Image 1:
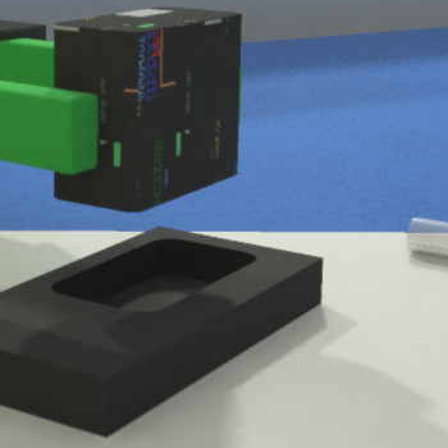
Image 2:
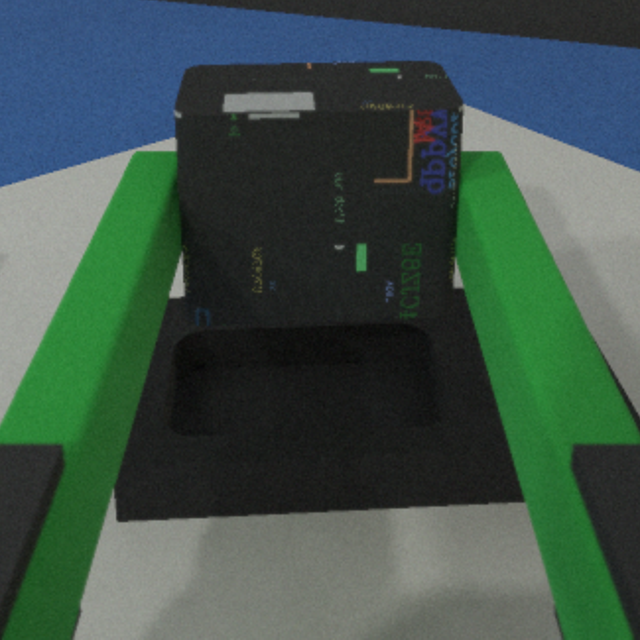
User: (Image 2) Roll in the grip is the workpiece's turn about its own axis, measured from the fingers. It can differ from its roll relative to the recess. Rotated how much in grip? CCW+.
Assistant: +3°

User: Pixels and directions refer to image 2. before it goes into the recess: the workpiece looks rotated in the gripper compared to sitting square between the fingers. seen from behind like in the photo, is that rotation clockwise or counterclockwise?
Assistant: counterclockwise

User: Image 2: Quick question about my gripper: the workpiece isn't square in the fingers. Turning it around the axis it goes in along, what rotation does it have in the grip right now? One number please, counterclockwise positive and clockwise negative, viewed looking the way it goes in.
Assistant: 3°

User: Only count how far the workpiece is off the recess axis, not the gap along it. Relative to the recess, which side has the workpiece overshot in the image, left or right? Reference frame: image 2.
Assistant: Right

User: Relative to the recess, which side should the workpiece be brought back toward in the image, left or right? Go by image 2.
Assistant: Left

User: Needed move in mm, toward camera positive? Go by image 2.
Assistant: -1.5 mm
